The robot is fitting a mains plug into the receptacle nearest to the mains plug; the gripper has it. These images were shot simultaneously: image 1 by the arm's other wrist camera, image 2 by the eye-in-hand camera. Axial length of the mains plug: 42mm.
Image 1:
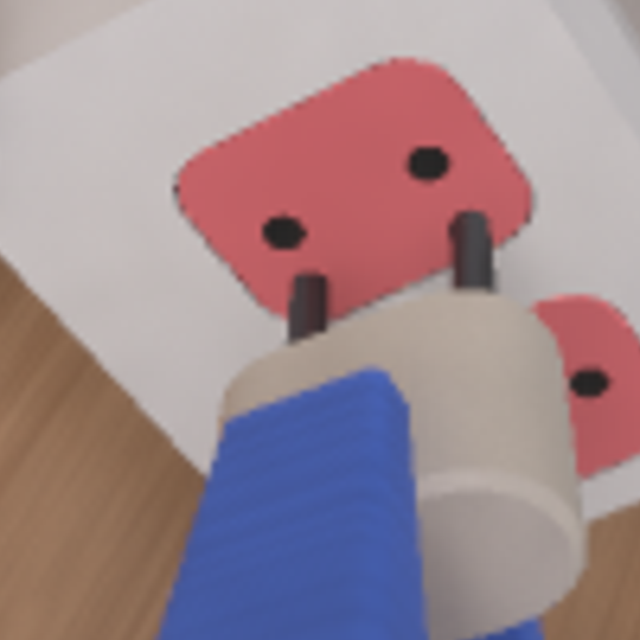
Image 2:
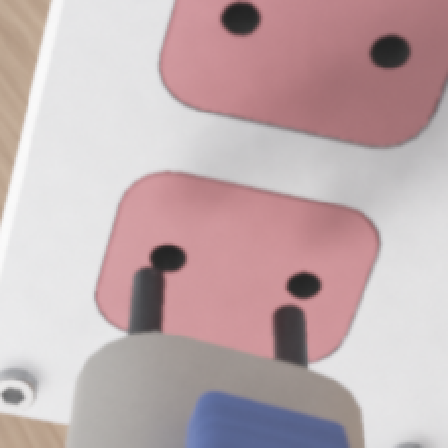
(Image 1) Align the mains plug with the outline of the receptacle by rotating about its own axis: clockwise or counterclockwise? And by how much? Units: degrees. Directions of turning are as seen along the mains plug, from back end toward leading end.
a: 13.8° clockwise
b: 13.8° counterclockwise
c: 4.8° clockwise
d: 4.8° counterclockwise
d

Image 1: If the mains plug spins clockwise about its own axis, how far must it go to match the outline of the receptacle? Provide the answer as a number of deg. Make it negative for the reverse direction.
-4.8
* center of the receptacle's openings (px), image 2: [236, 272]
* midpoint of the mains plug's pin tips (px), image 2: [219, 295]
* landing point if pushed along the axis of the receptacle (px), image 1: [388, 202]
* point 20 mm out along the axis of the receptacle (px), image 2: [237, 380]
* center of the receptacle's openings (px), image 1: [354, 199]
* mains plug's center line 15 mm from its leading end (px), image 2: [219, 381]
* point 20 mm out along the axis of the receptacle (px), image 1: [351, 327]
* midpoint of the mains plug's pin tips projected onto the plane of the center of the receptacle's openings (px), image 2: [219, 254]
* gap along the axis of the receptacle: 8.3 mm

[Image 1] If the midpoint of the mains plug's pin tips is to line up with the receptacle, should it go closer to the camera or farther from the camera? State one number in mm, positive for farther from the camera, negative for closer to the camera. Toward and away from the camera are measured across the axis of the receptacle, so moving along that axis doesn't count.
-0.5
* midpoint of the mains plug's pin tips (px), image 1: [389, 253]
